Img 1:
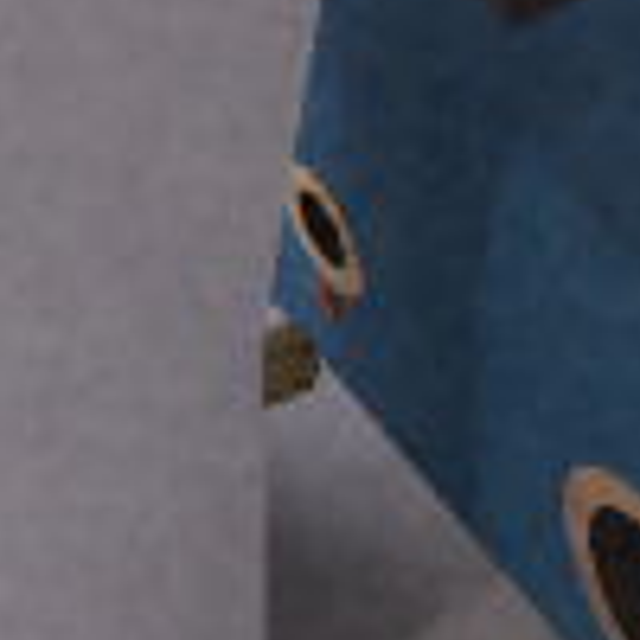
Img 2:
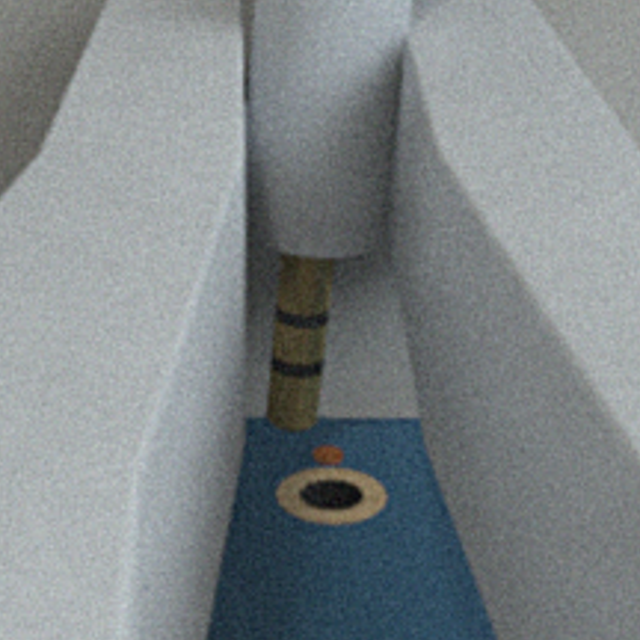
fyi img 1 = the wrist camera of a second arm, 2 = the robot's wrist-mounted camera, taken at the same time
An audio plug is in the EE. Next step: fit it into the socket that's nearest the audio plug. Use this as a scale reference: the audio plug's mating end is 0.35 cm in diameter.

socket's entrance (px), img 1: [322, 229]
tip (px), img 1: [307, 350]
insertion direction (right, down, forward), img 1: [0.81, -0.44, 0.39]
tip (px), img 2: [290, 423]
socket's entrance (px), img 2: [331, 495]
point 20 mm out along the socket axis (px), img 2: [337, 207]
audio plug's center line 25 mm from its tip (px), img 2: [326, 65]
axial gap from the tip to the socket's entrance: 0.0027 m
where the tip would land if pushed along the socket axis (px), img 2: [290, 460]
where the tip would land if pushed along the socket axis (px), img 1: [356, 325]
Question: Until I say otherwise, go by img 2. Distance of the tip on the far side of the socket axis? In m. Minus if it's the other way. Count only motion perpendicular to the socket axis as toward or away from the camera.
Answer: 0.0045
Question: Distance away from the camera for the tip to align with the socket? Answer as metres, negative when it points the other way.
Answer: -0.0045
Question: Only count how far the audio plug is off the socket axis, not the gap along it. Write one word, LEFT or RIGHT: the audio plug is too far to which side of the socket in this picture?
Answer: LEFT
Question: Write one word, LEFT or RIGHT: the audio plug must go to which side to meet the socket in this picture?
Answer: RIGHT
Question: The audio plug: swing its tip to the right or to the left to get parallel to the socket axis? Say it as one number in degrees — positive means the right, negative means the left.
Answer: 5
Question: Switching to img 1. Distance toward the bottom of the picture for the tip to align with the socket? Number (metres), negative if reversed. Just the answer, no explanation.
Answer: -0.0048
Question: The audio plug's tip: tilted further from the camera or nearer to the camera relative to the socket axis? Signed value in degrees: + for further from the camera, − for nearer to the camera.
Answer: -3
